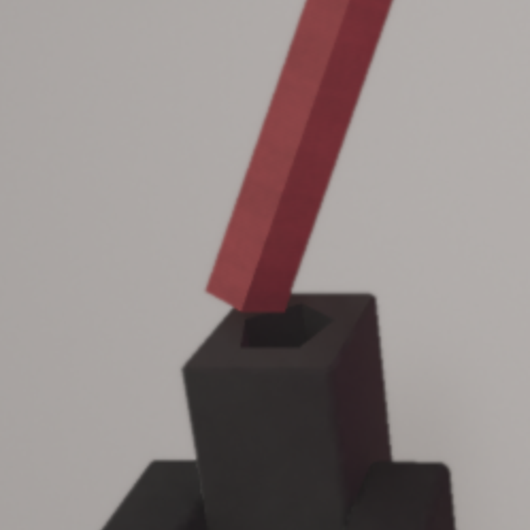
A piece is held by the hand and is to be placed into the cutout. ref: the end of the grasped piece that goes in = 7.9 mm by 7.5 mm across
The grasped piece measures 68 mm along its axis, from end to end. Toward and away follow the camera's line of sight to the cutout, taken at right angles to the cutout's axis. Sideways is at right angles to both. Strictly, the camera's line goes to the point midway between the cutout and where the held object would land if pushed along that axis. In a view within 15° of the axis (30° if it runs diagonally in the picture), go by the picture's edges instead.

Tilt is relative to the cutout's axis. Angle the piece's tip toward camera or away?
away

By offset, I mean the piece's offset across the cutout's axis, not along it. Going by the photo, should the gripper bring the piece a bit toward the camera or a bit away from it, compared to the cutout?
A bit toward the camera, 4.8 mm.

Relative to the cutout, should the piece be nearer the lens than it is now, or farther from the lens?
Nearer

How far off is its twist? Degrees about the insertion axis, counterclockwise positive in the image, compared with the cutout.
-22

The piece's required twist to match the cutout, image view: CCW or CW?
CCW

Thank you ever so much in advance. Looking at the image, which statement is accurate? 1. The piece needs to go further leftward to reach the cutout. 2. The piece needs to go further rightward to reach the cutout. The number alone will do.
2

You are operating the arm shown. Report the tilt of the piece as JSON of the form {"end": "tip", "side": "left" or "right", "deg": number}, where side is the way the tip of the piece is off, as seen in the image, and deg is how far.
{"end": "tip", "side": "left", "deg": 24}

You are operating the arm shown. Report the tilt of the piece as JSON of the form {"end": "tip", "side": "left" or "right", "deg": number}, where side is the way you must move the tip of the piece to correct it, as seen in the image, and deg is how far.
{"end": "tip", "side": "right", "deg": 24}
